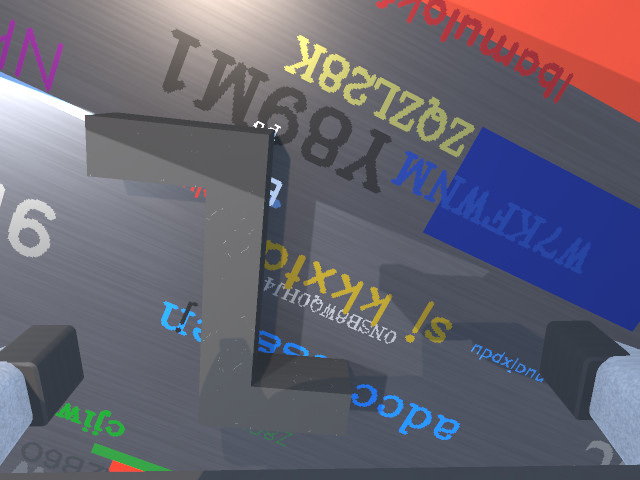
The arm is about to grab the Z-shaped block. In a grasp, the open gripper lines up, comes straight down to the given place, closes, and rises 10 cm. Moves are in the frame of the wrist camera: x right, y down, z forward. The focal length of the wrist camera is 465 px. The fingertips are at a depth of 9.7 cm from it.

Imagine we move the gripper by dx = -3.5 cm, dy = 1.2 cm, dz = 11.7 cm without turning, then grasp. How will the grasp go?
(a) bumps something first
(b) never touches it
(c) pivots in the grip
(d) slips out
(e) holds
e
